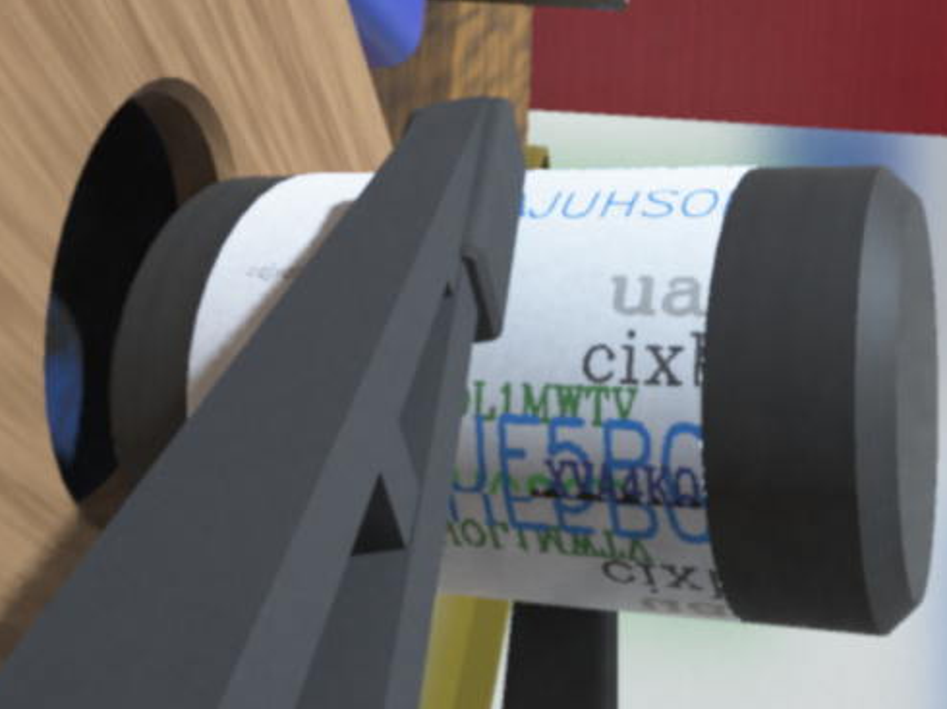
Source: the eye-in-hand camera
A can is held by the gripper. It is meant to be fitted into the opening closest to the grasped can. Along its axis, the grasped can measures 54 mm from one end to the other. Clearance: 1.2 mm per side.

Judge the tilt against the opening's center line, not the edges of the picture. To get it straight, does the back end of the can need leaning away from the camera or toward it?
Away from the camera
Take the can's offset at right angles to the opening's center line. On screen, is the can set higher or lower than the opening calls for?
lower
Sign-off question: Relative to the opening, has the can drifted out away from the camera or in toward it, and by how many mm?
Out away from the camera, 2.0 mm
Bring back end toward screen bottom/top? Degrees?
Toward screen bottom, 2.1°
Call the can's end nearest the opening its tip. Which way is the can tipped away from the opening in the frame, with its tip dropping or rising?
dropping
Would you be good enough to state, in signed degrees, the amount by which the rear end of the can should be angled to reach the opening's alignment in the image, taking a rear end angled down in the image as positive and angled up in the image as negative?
+2.1°
